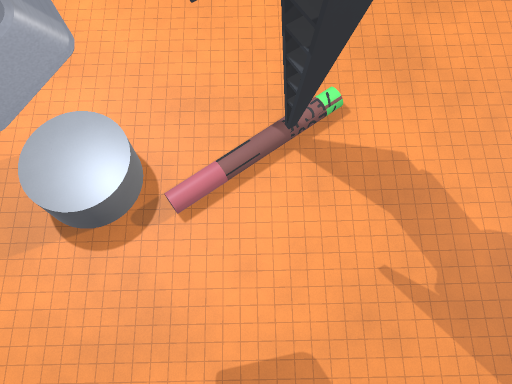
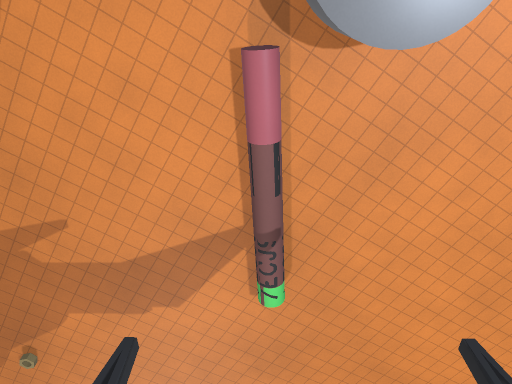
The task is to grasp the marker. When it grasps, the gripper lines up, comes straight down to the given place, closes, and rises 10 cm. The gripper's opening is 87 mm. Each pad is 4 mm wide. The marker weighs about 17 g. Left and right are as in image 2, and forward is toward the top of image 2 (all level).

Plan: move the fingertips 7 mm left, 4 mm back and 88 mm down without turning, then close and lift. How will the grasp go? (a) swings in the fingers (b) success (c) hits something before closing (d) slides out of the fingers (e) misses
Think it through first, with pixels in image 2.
Open fingertips: (178, 197) and (356, 196)
Their height above the table: 14 mm
Way in: clear.
The fingers overlap it by 2 mm from their tips.
They meet a corner or a slope.
That's too steep for friction to hold.
Answer: d

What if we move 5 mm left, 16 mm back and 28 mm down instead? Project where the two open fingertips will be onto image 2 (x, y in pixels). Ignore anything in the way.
(154, 307) and (396, 308)

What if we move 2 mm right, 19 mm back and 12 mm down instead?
(165, 352) and (432, 353)

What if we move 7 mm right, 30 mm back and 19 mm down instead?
(187, 356) and (431, 357)

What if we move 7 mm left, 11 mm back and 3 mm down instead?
(121, 361) and (419, 362)
